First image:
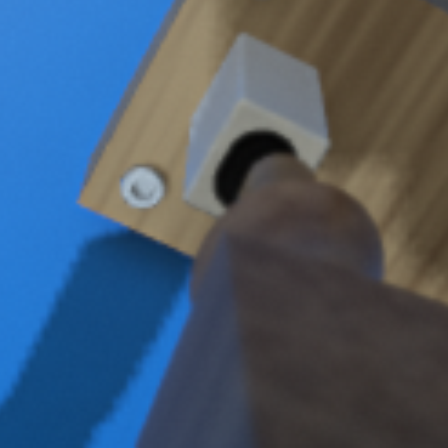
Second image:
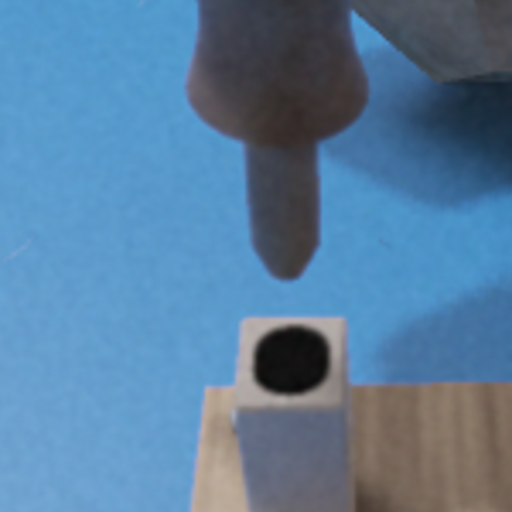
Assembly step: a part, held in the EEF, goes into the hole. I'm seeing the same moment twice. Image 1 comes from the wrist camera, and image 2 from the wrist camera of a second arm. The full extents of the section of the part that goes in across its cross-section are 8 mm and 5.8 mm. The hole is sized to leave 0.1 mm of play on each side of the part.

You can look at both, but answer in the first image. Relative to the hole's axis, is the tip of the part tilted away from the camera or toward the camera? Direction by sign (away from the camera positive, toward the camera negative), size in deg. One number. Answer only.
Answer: -1

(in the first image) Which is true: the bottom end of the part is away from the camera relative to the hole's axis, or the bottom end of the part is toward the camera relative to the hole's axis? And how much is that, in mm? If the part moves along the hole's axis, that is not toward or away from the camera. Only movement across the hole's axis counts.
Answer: Toward, 2.8 mm

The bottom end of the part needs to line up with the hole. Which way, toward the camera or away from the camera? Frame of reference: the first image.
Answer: Away

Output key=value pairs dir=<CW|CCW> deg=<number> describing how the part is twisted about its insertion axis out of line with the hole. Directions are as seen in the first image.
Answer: dir=CCW deg=7

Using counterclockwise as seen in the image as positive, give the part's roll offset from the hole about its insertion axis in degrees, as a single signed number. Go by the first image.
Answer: 7

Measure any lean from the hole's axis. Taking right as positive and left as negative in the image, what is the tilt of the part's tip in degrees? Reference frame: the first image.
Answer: -2°

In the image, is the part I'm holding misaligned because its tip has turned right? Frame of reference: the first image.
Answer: No
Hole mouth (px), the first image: [255, 173]
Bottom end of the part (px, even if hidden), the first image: [273, 179]
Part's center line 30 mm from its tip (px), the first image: [298, 372]
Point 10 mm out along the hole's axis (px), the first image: [256, 219]
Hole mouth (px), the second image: [291, 359]
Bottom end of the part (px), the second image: [285, 264]
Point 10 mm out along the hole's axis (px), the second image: [283, 271]
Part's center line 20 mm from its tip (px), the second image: [276, 56]
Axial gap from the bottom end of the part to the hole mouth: 8.1 mm
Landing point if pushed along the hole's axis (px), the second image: [292, 334]
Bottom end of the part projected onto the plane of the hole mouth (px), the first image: [272, 145]
